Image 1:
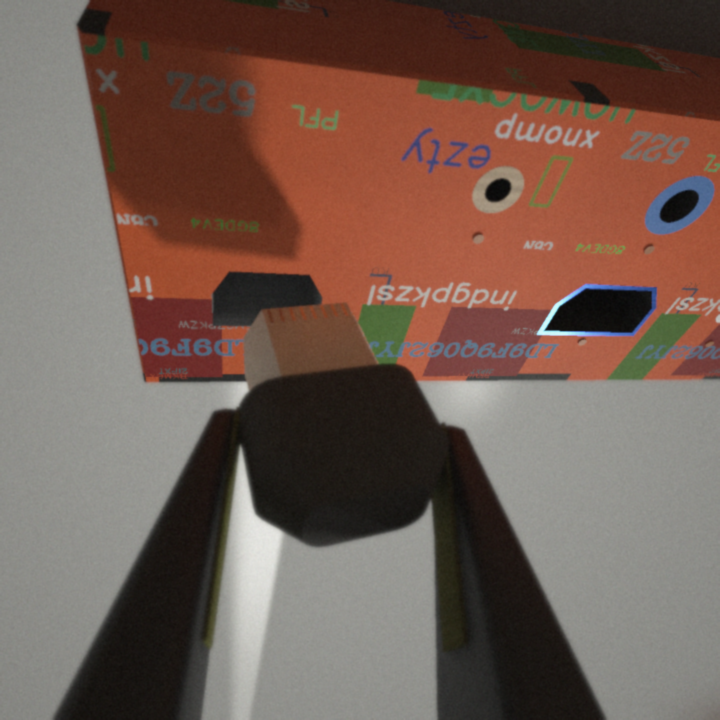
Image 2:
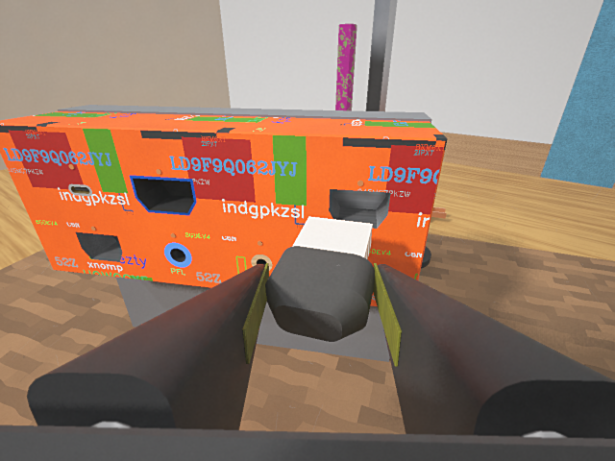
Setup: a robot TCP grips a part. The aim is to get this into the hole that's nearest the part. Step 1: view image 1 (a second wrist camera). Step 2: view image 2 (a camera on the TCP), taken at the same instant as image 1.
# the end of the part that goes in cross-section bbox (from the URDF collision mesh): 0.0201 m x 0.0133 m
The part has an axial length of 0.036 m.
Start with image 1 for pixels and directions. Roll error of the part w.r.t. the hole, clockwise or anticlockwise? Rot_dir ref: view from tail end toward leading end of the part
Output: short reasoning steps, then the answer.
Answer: Across its leading end, its midline runs from [243, 342] to [358, 330]
Matched to the hole, that would run from [243, 341] to [358, 332]
So it's rolled about 2° anticlockwise
Answer: Anticlockwise
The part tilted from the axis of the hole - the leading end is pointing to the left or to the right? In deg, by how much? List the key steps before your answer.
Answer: Leading end at [302, 336]
30 mm back along its center line: [354, 479]
If it were straight, that would be at [321, 498]
The difference has a component of 33.8 px to the right
At about 7.53 px/mm, that's 33.8 / 7.53 = 4.5 mm
Its tail end leans asin(4.5 / 30) = 9° that way, so its leading end points to the left
Answer: Left, 9°
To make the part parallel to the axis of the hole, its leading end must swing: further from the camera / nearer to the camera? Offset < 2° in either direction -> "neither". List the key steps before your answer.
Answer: If it were straight, the part would be seen about 47° from end-on
It's seen about 41° from end-on
Its tail end leans 47 - 41 = 6° nearer to the camera, so its leading end points further from the camera
Answer: Nearer
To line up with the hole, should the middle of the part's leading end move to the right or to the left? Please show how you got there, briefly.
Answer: Leading end at [302, 336], hole at [268, 301]
Gap along the axis ≈ 13.2 mm
Pushed straight in, it lands at [297, 285]
Its miss has a component of 30.2 px to the right
Scale that way ≈ 5.35 px/mm
Offset = 30.2 / 5.35 = 5.6 mm
Answer: Left
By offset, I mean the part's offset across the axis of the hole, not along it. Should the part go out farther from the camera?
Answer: Yes
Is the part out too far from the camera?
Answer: No
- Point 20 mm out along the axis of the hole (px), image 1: [273, 383]
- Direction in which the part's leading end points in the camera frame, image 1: [-0.30, -0.65, 0.69]
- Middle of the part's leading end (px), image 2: [340, 236]
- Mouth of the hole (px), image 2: [358, 209]
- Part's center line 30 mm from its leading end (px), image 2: [314, 305]
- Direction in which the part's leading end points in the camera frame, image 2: [0.30, -0.56, 0.77]
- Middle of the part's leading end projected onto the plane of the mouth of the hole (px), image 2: [342, 219]
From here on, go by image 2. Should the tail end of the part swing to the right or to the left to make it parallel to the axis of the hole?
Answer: Right
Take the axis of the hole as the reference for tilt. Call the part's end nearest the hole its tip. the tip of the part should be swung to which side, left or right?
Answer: left
